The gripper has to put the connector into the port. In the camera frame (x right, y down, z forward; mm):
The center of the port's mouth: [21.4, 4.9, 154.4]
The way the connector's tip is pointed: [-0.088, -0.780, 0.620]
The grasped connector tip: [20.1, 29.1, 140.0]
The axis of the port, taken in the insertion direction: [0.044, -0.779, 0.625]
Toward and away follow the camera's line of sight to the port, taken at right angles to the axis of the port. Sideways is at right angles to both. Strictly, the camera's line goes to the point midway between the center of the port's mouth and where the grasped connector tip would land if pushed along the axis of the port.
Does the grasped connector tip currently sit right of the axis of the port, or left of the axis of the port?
left
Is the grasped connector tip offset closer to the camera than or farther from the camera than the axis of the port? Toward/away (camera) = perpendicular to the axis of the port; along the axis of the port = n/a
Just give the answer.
farther
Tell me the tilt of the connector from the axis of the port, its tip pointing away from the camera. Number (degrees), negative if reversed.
-1
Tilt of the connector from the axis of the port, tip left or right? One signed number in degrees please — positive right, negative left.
-7
